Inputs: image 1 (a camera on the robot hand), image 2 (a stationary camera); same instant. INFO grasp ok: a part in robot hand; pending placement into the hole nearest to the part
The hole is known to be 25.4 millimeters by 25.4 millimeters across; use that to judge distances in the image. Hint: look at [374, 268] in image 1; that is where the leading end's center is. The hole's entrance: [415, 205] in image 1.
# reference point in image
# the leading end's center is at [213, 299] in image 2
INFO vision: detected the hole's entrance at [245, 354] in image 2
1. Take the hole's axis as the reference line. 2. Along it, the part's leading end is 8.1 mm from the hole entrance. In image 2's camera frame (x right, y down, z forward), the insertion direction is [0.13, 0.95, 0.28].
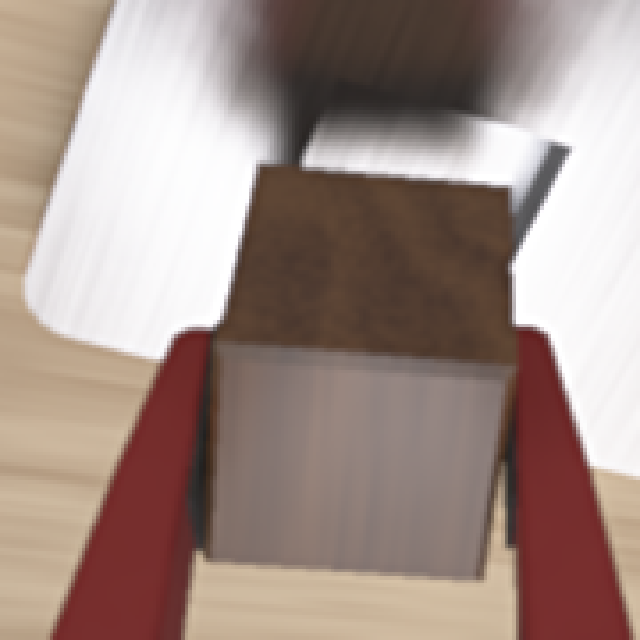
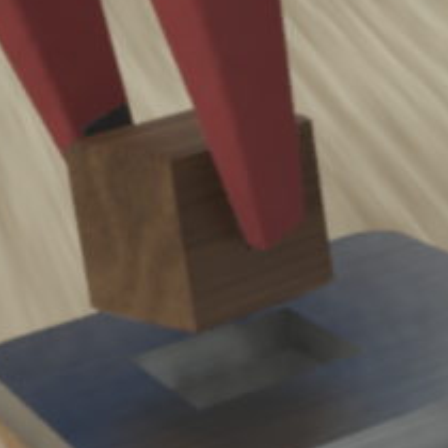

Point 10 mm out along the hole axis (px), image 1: [414, 276]
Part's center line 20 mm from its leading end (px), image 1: [358, 430]
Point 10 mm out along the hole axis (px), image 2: [233, 288]
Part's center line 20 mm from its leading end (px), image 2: [191, 161]
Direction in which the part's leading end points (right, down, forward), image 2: [0.11, 0.97, 0.23]
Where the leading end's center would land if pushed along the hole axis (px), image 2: [222, 352]
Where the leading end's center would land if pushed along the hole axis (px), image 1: [378, 210]

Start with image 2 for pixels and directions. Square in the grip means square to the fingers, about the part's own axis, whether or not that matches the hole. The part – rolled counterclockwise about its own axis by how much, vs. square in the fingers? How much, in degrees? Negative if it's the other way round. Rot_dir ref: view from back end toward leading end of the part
-5

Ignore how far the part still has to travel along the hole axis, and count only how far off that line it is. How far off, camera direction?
3 mm too far from the camera.

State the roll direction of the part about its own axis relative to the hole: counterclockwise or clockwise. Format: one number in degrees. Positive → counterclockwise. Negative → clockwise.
+15

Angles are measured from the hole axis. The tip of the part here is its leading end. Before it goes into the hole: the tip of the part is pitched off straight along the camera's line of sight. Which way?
Toward the lens

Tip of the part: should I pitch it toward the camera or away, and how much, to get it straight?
Away, 3°

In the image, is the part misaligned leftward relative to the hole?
Yes

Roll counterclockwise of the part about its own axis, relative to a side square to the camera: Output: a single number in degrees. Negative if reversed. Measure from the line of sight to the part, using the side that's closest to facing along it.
+36

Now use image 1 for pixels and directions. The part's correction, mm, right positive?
4 mm

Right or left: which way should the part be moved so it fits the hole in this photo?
right
